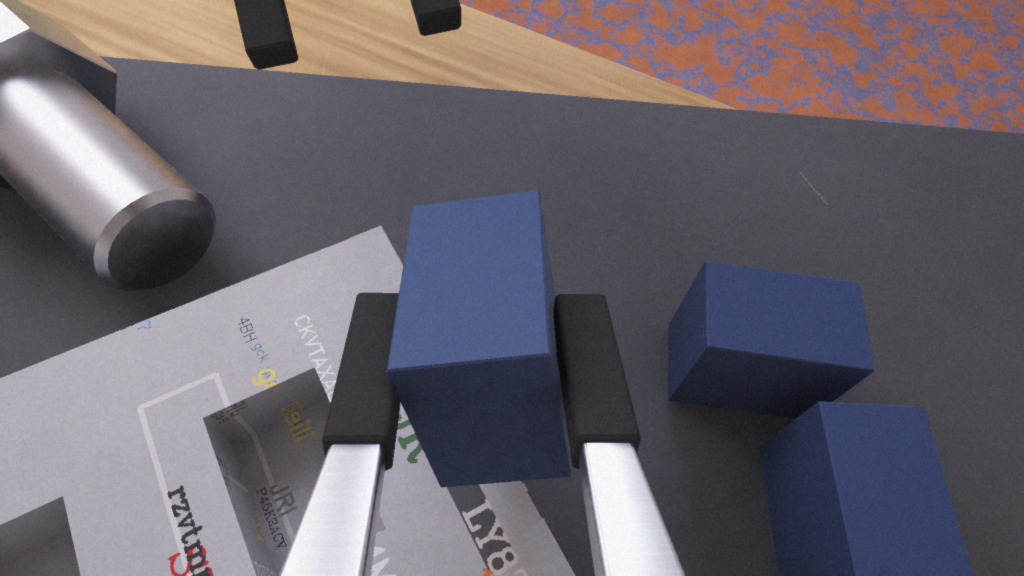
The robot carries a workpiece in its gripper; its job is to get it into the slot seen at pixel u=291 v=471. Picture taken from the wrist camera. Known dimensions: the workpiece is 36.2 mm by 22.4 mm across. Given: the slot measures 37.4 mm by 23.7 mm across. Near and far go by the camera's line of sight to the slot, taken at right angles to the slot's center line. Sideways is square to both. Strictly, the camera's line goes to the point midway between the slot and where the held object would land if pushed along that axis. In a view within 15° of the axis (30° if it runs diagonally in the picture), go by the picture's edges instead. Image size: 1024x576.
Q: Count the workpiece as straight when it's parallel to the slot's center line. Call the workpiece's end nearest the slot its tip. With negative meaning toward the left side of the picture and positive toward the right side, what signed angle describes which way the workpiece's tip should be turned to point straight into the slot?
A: -5.0°

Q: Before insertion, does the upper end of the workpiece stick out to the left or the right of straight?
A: left

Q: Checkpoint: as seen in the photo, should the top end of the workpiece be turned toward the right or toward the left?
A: right

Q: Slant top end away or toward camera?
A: toward

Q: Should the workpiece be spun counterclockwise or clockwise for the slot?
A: Counterclockwise

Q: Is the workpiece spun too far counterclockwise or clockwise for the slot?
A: Clockwise

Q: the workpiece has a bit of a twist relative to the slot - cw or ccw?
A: cw

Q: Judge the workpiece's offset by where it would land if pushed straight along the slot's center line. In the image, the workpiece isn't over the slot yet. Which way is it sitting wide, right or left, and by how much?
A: Right, 42.6 mm

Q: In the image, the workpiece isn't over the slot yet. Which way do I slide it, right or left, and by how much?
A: Left, 42.6 mm
